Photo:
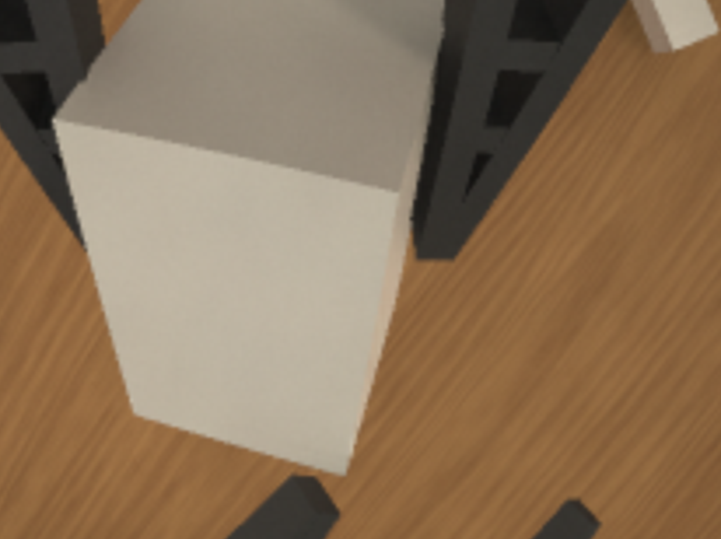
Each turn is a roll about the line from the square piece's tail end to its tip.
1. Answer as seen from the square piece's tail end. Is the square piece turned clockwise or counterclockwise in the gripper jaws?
Clockwise
